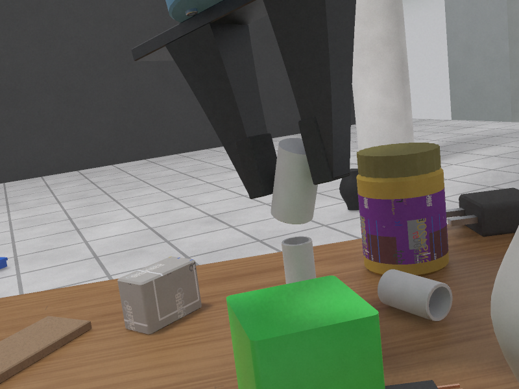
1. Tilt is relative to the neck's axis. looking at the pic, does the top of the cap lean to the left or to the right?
right

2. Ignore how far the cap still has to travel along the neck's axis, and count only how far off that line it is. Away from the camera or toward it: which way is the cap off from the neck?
away

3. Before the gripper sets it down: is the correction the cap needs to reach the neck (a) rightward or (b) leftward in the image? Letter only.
a

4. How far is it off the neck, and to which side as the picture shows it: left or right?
0.8 mm to the left

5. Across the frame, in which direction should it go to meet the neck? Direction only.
right

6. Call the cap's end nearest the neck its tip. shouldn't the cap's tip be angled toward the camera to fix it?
yes
